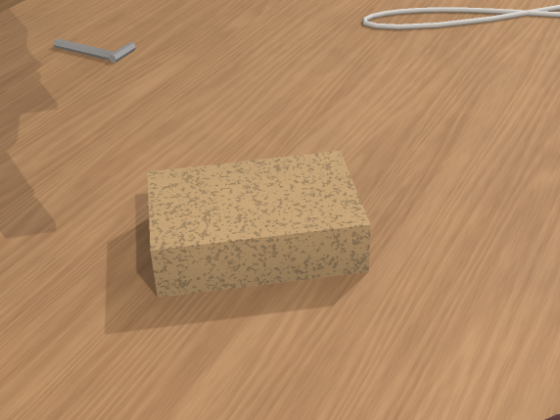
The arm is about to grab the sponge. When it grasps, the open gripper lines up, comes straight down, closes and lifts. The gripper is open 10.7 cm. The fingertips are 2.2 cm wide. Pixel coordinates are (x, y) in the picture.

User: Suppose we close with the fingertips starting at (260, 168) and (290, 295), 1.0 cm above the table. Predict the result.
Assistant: It's held firmly, and lifts cleanly.
